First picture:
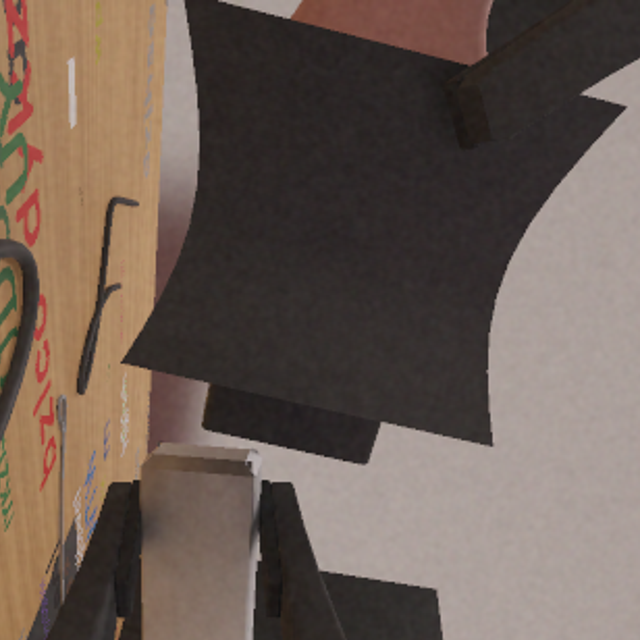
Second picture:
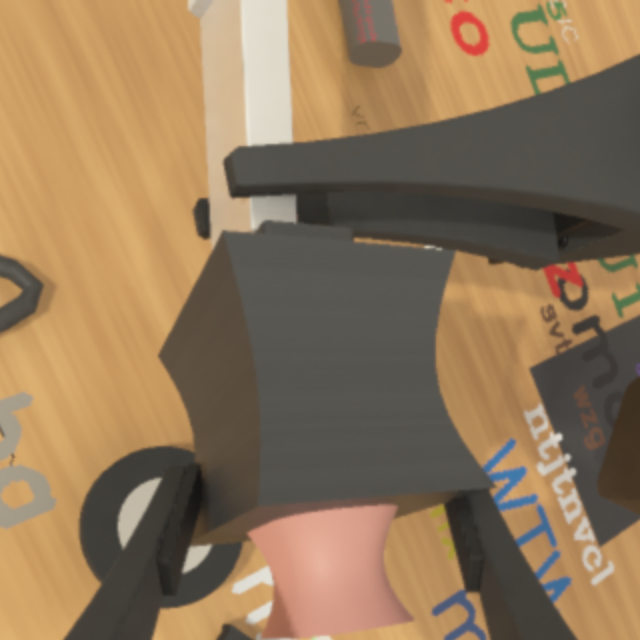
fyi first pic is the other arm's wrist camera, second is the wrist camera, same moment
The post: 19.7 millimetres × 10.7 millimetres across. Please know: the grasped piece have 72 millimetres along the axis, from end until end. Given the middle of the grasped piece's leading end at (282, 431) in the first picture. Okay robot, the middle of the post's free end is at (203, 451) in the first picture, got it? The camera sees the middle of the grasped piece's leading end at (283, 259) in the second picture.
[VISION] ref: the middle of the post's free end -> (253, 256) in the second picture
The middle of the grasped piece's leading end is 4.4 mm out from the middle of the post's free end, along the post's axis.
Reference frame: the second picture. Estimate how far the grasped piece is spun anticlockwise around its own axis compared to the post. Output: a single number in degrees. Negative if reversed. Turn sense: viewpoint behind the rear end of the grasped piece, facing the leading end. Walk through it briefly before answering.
Across its leading end, its midline runs from (239, 256) to (325, 262)
Matched to the post, that would run from (242, 253) to (322, 265)
So it's rolled about 8° anticlockwise
Answer: 8

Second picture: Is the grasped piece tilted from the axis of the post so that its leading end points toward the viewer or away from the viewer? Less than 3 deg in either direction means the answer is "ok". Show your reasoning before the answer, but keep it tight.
If it were straight, the grasped piece would be seen about 73° from end-on
It's seen about 64° from end-on
Its rear end leans 73 - 64 = 9° toward the viewer, so its leading end points away from the viewer
Answer: away

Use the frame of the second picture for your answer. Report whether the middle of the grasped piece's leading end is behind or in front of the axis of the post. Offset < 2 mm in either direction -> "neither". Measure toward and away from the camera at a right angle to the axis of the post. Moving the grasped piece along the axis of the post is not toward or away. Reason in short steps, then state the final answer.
The second picture: leading end at (283, 259), post at (253, 256)
The first picture: leading end at (282, 431), post at (203, 451)
Let g be the gap along the axis, d the offset away from the second picture's camera, and s the offset to the right in the second picture
s ≈ 6.0 mm
In the second picture it looks 0.7 mm out along the axis: 0.96 g + 0.29 d - 0.01 s = 0.7
In the first picture it looks 13.2 mm across the axis (right is positive): -0.95 d + 0.33 s = 13.2
Solving: g = 4.4 mm, d = -11.8 mm
Answer: in front

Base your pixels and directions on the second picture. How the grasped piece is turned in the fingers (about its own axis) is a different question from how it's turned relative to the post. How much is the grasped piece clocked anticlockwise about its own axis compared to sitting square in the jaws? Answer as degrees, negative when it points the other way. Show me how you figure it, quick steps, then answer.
Across its leading end, its midline runs from (239, 256) to (325, 262)
Square in the fingers, that would run from (238, 266) to (329, 253)
So it's rolled about 25° clockwise
Answer: -25

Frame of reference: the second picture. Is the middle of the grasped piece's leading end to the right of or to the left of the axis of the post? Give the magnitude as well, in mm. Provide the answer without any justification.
right, 6.0 mm

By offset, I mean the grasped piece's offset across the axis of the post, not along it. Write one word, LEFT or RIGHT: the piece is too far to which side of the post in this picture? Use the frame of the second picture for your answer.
RIGHT

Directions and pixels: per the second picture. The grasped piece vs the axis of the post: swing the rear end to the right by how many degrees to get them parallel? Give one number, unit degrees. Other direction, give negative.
-5

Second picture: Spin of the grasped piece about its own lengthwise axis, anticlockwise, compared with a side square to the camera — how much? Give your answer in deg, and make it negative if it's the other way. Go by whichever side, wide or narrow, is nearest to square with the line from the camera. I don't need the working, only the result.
-24
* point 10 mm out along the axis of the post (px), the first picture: (204, 393)
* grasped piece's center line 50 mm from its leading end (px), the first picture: (372, 95)
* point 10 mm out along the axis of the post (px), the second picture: (256, 304)
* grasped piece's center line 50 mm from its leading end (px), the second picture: (318, 509)
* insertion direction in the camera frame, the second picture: [-0.05, -1.00, -0.04]
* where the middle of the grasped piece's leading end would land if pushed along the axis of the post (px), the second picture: (282, 237)
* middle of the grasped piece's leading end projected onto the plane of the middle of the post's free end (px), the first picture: (280, 456)
